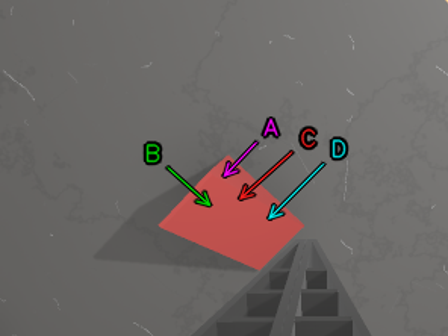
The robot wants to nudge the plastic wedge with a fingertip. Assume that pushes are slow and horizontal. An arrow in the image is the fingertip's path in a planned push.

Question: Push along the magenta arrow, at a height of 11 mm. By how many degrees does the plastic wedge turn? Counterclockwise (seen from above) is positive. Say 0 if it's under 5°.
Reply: 21
